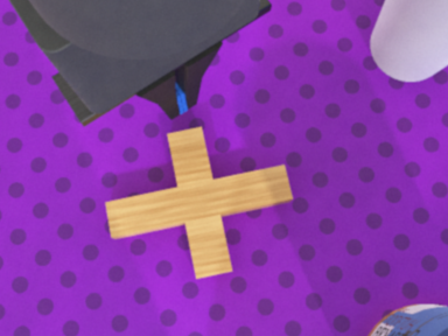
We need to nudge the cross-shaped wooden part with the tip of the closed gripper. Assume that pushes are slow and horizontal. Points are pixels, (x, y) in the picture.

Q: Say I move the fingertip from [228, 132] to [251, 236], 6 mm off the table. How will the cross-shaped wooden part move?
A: It slides, and turns clockwise by about 40° (seen from above).
